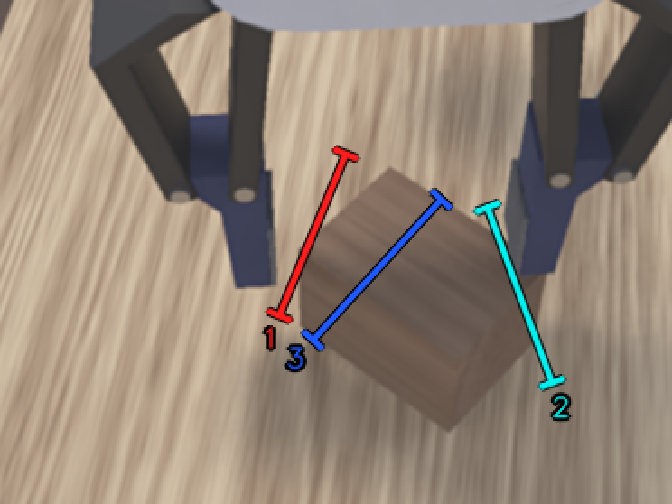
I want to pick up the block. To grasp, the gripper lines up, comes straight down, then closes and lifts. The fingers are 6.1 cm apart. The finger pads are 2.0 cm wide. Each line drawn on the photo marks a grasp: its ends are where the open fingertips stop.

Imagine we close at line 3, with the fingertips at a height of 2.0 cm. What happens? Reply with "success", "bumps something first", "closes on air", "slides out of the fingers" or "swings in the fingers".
success
